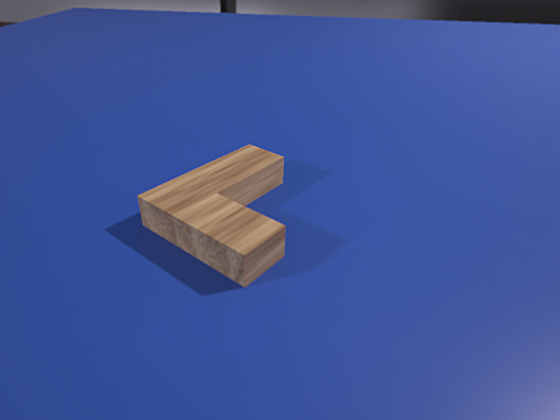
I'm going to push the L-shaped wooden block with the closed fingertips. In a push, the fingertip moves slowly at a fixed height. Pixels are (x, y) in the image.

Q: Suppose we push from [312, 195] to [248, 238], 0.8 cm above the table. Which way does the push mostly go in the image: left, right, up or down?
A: left

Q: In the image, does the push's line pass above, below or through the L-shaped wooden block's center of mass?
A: Below it

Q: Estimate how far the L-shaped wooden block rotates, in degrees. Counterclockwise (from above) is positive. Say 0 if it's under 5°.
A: -27
